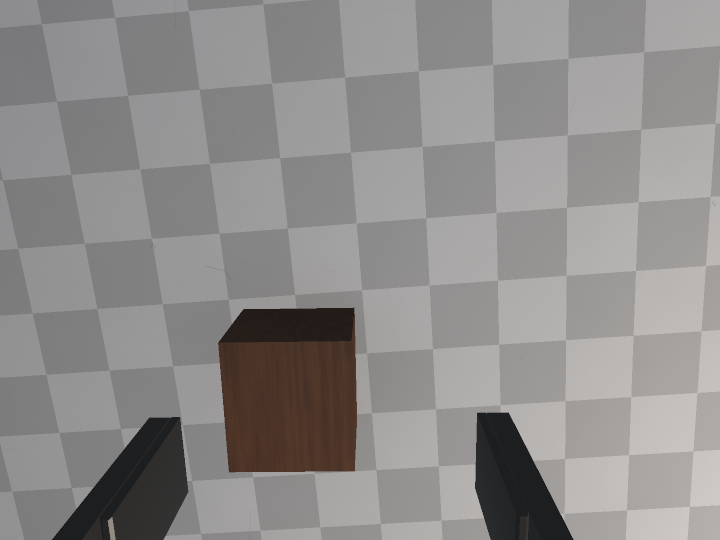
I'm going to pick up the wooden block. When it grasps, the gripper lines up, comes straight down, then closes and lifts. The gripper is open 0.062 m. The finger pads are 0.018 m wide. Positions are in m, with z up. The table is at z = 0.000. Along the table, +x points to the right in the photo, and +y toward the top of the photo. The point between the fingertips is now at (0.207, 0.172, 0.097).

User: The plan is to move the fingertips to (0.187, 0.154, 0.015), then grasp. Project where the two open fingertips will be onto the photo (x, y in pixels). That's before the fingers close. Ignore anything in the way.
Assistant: (207, 372) and (376, 370)

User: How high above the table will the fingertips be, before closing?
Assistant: 0.015 m

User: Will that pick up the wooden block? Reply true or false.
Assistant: true

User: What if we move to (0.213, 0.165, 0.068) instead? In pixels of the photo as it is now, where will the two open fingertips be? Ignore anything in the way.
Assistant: (244, 416) and (477, 413)

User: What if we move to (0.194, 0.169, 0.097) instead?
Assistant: (128, 466) and (415, 462)

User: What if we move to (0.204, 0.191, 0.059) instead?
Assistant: (216, 314) and (442, 310)
